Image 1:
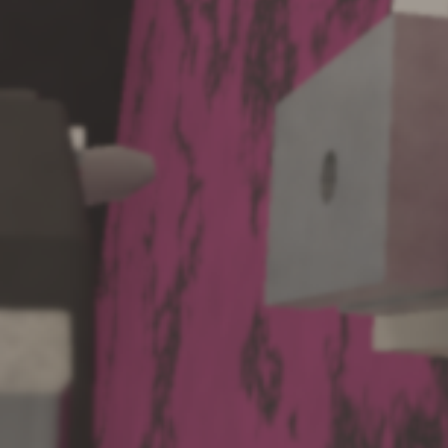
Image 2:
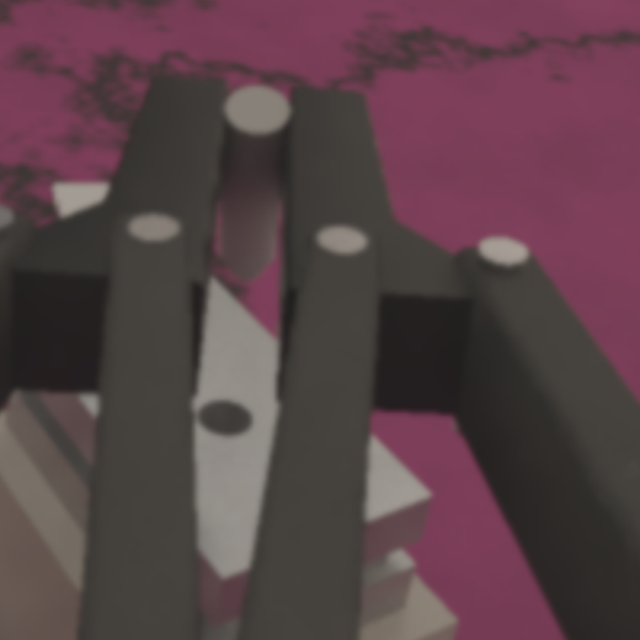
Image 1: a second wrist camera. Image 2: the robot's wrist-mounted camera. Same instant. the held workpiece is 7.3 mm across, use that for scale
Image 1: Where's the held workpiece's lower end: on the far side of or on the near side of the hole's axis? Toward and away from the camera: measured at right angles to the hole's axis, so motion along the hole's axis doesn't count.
near side
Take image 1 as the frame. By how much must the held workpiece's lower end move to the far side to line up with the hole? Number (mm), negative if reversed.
1.4
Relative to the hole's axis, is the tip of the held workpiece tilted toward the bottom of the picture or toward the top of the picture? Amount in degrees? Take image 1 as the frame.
13° up
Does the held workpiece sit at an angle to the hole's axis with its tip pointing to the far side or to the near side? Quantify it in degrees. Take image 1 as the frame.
18° to the far side
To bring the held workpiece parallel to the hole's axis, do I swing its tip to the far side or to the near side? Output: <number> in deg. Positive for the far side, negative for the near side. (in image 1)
-18
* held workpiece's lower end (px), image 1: (149, 168)
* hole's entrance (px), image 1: (328, 176)
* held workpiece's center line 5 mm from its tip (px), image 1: (115, 173)
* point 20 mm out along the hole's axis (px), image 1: (186, 162)
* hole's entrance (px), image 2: (225, 417)
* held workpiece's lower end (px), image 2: (245, 269)
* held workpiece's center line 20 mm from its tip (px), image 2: (253, 169)
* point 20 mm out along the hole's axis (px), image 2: (245, 296)
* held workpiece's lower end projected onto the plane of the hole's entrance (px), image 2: (220, 425)
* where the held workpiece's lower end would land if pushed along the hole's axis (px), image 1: (330, 186)
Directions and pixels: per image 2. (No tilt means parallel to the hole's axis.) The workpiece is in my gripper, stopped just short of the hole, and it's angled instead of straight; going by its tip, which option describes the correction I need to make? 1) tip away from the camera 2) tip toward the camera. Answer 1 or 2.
2
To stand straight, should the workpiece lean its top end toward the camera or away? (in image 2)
away
